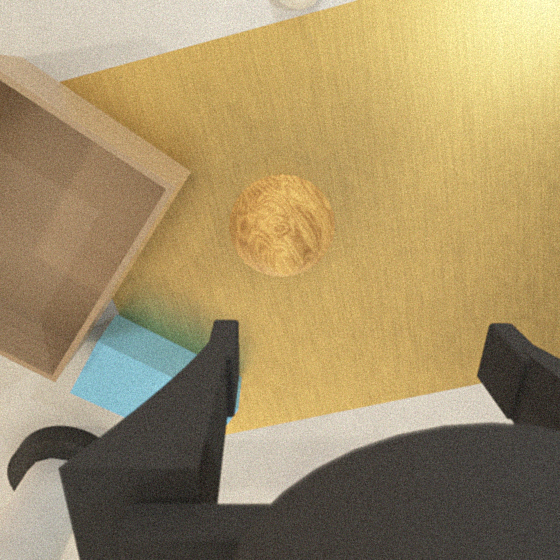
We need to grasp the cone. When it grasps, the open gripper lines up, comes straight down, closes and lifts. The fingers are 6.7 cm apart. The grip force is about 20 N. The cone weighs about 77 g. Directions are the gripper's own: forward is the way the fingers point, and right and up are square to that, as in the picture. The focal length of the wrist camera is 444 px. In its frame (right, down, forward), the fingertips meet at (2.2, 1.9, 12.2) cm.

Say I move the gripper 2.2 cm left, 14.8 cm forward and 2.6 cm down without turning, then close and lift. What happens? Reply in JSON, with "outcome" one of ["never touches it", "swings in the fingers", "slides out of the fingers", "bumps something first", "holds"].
{"outcome": "holds"}

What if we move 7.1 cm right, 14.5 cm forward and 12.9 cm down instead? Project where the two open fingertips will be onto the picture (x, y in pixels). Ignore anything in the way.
(358, 396) and (454, 397)

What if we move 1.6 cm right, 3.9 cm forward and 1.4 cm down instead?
(291, 323) and (472, 325)

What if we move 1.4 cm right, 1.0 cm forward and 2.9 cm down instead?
(285, 410) and (491, 411)

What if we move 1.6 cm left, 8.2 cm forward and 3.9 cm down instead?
(218, 325) and (358, 327)

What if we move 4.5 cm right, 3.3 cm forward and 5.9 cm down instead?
(361, 431) and (528, 432)

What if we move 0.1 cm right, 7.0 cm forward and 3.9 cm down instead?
(252, 339) and (399, 341)

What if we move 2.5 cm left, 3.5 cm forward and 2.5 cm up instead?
(167, 221) and (374, 225)
